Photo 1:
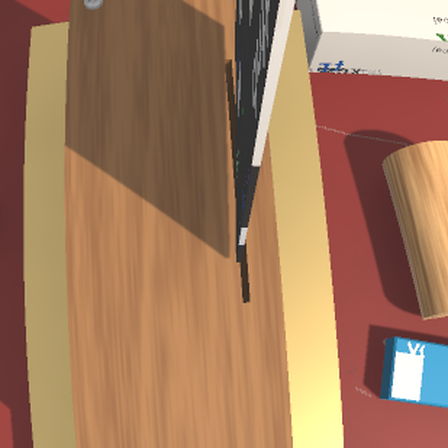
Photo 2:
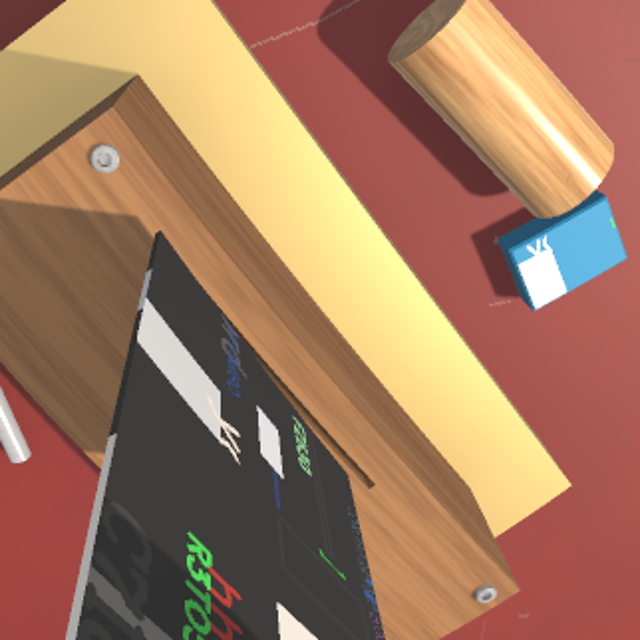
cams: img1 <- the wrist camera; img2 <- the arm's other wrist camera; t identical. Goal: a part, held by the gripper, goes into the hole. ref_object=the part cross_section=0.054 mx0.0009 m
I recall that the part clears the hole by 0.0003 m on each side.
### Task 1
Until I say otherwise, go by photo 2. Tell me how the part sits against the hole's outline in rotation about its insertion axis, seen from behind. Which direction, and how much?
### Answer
Clockwise, 3.6 degrees

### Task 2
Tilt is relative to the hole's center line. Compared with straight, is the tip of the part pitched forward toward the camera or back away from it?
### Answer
The tip is pitched forward toward the camera.

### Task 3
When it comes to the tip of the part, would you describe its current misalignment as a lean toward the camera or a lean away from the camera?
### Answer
Toward

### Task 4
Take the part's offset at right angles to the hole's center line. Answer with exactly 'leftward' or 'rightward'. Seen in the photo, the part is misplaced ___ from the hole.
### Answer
leftward

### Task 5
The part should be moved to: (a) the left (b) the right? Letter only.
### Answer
b

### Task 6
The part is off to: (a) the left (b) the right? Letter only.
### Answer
a

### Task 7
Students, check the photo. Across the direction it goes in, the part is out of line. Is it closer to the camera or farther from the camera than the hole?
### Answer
Closer

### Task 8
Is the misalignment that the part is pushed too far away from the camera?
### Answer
No
